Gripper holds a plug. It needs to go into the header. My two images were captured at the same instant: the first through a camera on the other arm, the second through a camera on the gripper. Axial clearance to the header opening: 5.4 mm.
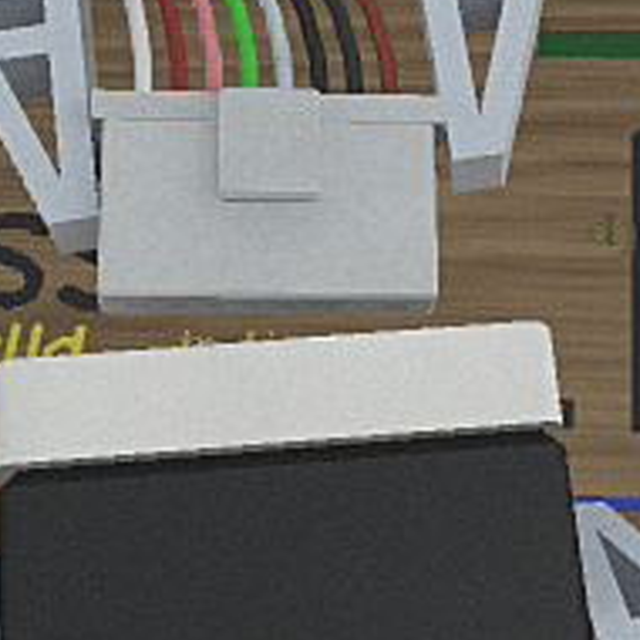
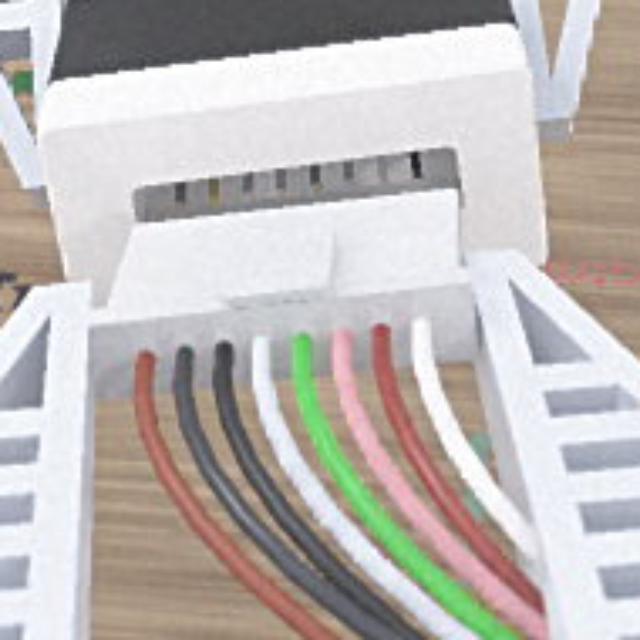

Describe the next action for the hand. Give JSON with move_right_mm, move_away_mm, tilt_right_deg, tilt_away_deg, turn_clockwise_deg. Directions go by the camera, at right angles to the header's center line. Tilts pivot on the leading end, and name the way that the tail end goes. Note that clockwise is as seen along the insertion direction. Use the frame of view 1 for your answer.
{"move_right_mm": 0.0, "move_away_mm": 0.2, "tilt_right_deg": -5, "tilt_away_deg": 5, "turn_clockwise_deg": 1}
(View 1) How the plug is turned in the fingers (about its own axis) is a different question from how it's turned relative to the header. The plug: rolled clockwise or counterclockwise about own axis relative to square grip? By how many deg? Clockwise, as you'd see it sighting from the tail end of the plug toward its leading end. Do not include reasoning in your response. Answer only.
counterclockwise, 6°
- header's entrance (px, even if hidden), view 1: [273, 381]
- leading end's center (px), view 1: [268, 306]
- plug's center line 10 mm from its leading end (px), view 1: [268, 168]
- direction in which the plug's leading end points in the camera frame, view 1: [0.02, 0.95, -0.32]
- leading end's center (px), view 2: [299, 236]
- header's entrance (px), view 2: [299, 200]
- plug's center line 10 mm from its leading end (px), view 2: [288, 306]
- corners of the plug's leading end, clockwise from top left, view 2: [131, 223], [458, 186], [466, 250], [144, 286]
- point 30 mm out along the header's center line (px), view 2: [306, 458]
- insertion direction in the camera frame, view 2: [-0.09, -0.41, 0.91]
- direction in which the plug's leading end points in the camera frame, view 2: [0.00, -0.34, 0.94]
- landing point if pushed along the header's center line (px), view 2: [298, 198]
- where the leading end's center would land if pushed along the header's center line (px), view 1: [274, 381]
